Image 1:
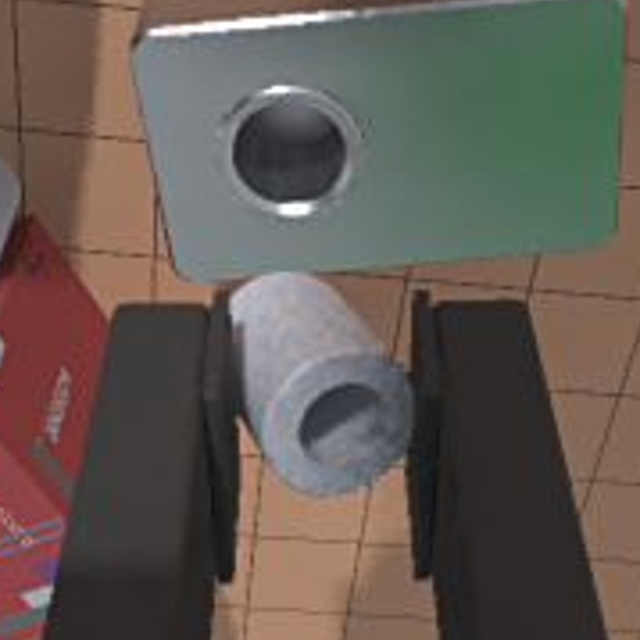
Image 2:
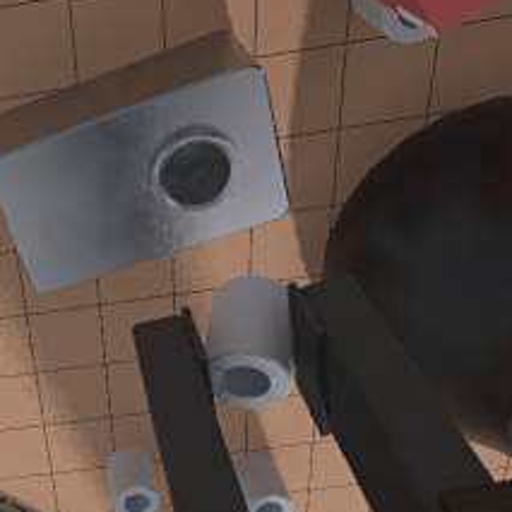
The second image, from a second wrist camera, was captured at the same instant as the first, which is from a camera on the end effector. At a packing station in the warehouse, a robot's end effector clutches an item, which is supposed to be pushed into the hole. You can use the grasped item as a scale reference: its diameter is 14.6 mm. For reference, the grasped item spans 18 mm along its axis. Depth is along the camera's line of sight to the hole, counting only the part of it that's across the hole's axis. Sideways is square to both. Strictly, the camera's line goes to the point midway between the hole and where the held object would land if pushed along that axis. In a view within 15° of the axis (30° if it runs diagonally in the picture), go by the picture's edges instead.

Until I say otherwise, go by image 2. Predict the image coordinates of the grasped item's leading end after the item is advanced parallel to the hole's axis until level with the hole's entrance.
[200, 194]
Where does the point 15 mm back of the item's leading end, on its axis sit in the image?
[246, 368]
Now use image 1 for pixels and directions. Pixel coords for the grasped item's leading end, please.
[279, 341]
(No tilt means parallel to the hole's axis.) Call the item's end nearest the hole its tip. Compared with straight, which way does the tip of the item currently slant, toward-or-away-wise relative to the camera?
Away from the camera
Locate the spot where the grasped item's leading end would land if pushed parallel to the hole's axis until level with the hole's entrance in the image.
[287, 126]
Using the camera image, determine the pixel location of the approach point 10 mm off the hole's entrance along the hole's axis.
[288, 196]
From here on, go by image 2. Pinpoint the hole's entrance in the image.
[197, 176]
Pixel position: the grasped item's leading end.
[253, 305]
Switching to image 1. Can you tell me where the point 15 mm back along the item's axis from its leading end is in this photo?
[332, 410]
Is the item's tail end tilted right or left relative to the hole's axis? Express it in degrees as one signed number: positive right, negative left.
18.8
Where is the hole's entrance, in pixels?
[289, 158]
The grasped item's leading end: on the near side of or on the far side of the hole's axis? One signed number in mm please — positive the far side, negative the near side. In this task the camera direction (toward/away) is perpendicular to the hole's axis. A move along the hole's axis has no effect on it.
-5
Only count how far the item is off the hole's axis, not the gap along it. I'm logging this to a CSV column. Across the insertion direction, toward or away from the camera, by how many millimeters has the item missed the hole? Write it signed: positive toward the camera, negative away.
5
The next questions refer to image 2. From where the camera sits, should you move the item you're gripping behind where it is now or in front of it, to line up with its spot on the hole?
In front
